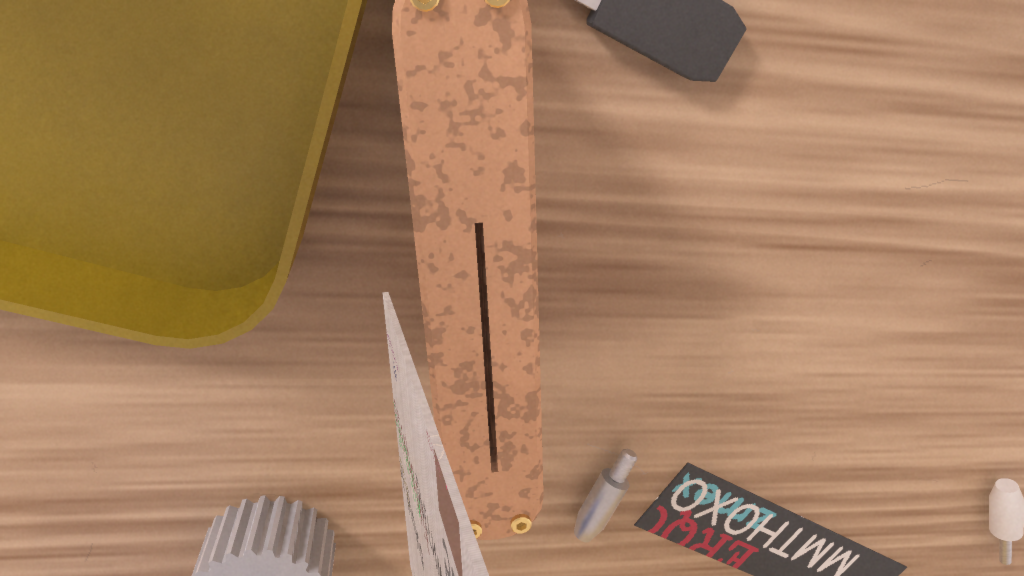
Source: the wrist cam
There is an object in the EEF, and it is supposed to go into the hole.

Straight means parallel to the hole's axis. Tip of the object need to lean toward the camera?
Yes
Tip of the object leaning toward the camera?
No
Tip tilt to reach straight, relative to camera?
6° toward the camera.
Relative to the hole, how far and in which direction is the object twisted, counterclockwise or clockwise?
It's twisted 2° clockwise.
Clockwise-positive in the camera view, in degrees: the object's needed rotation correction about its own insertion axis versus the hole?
-2°
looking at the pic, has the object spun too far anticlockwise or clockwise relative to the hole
clockwise
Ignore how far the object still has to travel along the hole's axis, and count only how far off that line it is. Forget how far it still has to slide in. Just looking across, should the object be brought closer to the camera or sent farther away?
closer
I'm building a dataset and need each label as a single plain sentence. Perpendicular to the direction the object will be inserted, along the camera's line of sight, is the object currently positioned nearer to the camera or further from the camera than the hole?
It is positioned further from the camera.
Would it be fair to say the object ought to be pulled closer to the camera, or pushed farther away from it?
pulled
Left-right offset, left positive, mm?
16.8 mm
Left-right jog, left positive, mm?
-16.8 mm
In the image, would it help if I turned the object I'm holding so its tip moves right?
Yes
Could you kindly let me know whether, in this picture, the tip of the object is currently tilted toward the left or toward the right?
The tip is tilted toward the left.
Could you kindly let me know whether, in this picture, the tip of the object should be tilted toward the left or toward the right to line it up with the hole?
The tip should be tilted toward the right.
